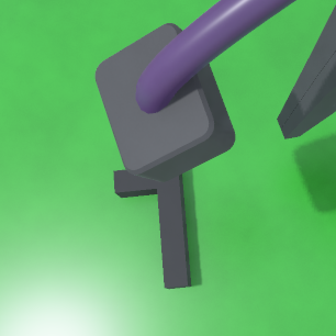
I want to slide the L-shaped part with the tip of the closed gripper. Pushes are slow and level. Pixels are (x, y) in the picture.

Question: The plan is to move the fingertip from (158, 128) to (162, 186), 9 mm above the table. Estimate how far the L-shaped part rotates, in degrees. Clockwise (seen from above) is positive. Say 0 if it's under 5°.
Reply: 0

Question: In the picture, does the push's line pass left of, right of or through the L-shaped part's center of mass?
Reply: Through it

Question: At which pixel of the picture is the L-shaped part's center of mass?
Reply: (164, 215)

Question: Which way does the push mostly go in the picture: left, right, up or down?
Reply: down
